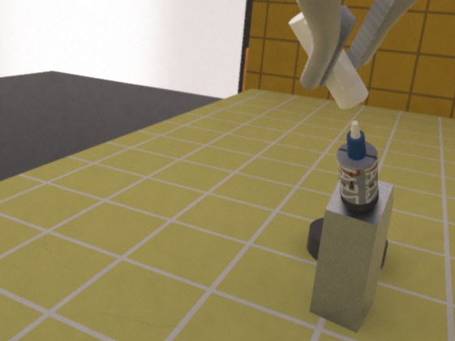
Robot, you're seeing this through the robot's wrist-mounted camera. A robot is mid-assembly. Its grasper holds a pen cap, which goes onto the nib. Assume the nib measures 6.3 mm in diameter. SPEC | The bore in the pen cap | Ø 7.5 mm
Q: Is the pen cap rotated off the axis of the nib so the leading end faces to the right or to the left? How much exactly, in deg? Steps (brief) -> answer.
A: Leading end at (354, 100)
10 mm back along its center line: (338, 73)
If it were straight, that would be at (352, 75)
The difference has a component of 14.2 px to the left
At about 3.53 px/mm, that's 14.2 / 3.53 = 4.0 mm
Its tail end leans asin(4.0 / 10) = 24° that way, so its leading end points to the right
=> 24° right
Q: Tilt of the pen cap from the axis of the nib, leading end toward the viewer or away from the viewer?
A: toward
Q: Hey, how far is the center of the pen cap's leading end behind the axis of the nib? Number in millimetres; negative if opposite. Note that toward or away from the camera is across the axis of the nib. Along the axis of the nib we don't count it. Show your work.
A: Leading end at (354, 100), nib at (354, 122)
Gap along the axis ≈ 11.3 mm
Pushed straight on, it lands at (355, 125)
Its miss has a component of 2.8 px toward the viewer
Scale that way ≈ 2.21 px/mm
Offset = 2.8 / 2.21 = 1.3 mm
=> -1.3
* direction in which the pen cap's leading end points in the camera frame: [0.56, 0.79, 0.26]
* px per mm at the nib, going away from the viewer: 2.2
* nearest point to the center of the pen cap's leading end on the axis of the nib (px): (353, 97)
